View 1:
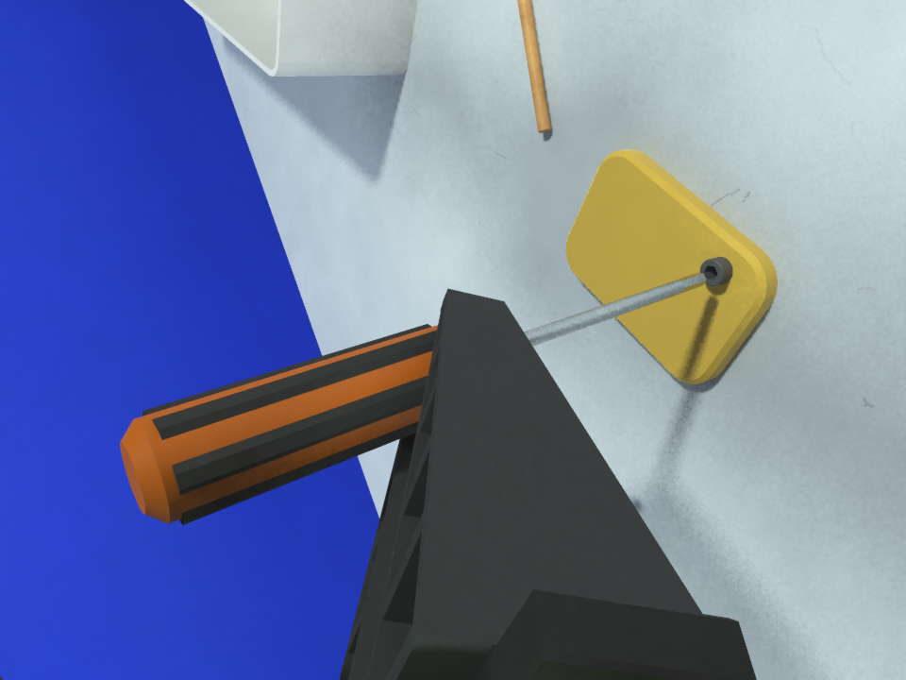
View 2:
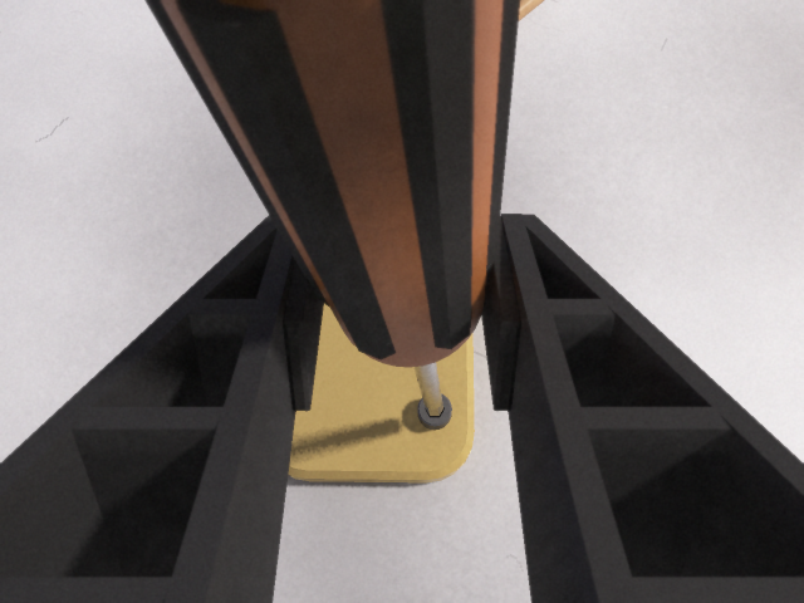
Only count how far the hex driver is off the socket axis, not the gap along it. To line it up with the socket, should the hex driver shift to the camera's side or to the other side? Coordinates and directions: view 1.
the other side
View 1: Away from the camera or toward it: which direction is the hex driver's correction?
Away from the camera.
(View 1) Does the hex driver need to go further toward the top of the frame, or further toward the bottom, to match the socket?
Further toward the top
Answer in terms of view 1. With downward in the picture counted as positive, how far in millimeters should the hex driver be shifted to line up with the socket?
-0.9 mm
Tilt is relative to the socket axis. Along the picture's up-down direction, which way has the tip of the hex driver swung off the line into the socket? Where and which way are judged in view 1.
Upward
